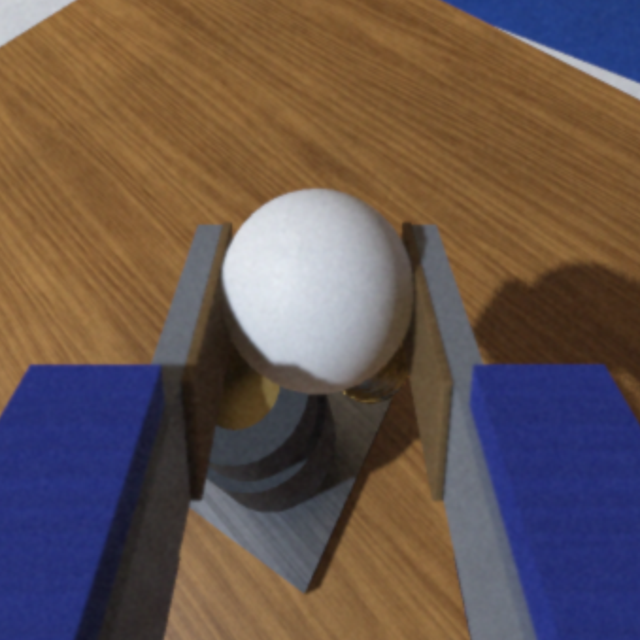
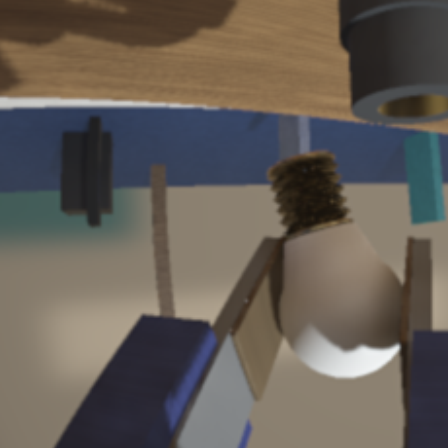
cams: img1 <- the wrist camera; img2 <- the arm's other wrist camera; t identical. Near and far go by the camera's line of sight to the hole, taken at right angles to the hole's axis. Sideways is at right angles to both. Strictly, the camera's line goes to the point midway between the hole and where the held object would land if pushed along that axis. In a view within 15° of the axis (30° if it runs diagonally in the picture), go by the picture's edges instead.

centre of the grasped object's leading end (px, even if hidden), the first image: (371,357)
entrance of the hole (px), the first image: (238,382)
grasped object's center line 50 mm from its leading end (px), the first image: (285,245)
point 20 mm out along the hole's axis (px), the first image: (218,351)
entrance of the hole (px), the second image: (416,107)
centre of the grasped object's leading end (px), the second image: (300,163)
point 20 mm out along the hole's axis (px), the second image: (424,194)
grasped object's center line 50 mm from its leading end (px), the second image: (364,371)
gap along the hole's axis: 0.0099 m
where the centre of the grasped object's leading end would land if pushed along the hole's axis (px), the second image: (298,122)
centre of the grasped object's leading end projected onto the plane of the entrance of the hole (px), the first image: (372,372)

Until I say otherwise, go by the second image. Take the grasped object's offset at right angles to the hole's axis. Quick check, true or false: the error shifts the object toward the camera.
False

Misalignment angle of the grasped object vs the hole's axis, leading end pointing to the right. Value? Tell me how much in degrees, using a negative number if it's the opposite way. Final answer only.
-12

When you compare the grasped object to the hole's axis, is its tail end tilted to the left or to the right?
right

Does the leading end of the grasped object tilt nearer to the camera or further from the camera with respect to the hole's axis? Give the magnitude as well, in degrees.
further, 2°

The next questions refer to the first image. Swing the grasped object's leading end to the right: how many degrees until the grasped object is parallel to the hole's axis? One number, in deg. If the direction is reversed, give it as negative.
-11

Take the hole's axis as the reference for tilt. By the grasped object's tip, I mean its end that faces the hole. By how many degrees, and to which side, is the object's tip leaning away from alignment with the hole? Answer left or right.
11 degrees, right
